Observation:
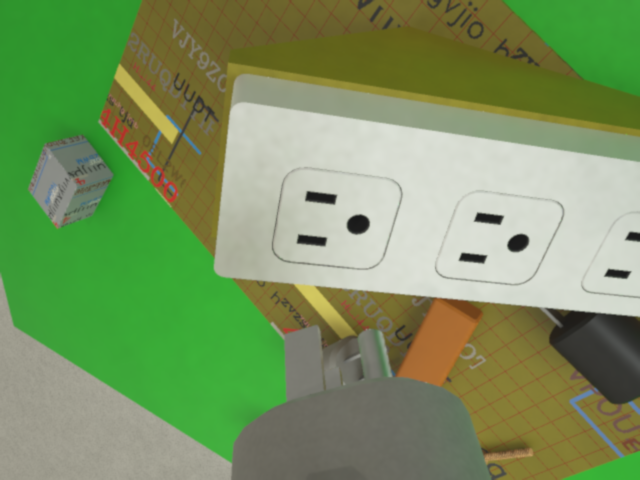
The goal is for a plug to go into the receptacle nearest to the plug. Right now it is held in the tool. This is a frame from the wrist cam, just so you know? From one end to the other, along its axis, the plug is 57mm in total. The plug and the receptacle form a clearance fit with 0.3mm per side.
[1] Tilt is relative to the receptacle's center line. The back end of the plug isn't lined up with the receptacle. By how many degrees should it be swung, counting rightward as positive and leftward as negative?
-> +1.6°
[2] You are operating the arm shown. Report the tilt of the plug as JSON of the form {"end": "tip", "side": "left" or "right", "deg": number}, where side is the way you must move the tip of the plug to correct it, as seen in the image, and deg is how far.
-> {"end": "tip", "side": "left", "deg": 1.6}
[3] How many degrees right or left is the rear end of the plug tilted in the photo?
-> 1.6° left.
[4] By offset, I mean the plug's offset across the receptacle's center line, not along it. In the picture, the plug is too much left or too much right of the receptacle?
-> Too much left
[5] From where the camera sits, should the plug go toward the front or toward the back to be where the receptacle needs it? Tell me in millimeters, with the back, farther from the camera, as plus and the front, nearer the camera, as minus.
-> +1.5 mm
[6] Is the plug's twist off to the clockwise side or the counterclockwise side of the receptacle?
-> counterclockwise
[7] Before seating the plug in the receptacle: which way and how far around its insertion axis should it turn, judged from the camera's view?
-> clockwise 30.0°
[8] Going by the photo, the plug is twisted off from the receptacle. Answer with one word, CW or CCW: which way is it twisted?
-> CCW
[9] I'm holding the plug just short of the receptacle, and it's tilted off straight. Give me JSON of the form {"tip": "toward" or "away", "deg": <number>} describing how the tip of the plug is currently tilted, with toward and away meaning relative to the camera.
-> {"tip": "toward", "deg": 4.7}
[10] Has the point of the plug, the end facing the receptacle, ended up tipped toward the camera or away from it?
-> Toward the camera
